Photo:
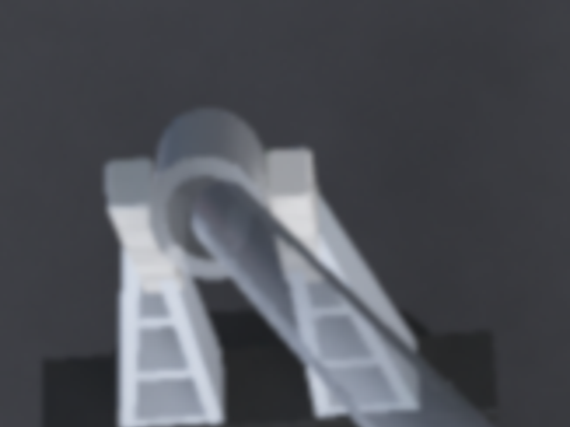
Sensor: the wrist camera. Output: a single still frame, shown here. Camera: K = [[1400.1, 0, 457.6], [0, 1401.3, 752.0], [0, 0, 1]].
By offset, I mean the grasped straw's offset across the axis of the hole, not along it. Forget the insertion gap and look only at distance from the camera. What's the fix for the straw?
Move it away from the camera.

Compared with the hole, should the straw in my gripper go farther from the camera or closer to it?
It should go farther from the camera.

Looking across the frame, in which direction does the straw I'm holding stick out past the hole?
To the right.

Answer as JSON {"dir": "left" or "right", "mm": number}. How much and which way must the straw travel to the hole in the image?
{"dir": "left", "mm": 2.8}

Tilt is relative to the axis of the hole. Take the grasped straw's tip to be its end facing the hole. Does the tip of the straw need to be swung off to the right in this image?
Yes.

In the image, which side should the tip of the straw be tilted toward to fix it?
Right
